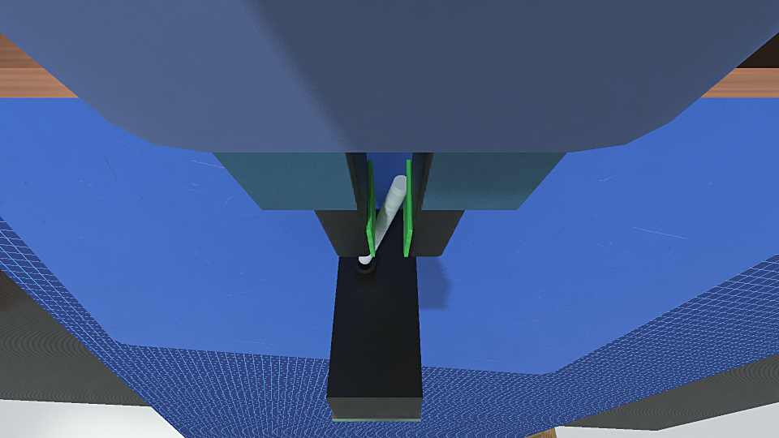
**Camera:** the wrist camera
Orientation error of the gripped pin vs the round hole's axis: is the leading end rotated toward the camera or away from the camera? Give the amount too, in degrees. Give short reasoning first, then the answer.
Leading end at (364, 258)
50 mm back along its center line: (392, 202)
If it were straight, that would be at (357, 179)
The difference has a component of 22.0 px toward the camera
At about 2.27 px/mm, that's 22.0 / 2.27 = 9.7 mm
Its back end leans asin(9.7 / 50) = 11° that way, so its leading end points away from the camera
Answer: Away, 11°
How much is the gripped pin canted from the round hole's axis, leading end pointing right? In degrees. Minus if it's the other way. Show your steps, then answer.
Leading end at (364, 258)
50 mm back along its center line: (392, 202)
If it were straight, that would be at (357, 179)
The difference has a component of 32.3 px right
At about 3.02 px/mm, that's 32.3 / 3.02 = 10.7 mm
Its back end leans asin(10.7 / 50) = 12° that way, so its leading end points left
Answer: -12
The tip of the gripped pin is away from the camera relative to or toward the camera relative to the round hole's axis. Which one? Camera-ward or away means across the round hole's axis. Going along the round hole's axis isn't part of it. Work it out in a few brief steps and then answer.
Leading end at (364, 258), round hole at (364, 264)
Gap along the axis ≈ 2.5 mm
Pushed straight in, it lands at (365, 261)
Its miss has a component of 2.9 px away from the camera
Scale that way ≈ 1.95 px/mm
Offset = 2.9 / 1.95 = 1.5 mm
Answer: Away
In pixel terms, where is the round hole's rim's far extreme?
(364, 258)
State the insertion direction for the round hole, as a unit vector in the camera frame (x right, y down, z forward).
[0.00, 0.61, 0.79]
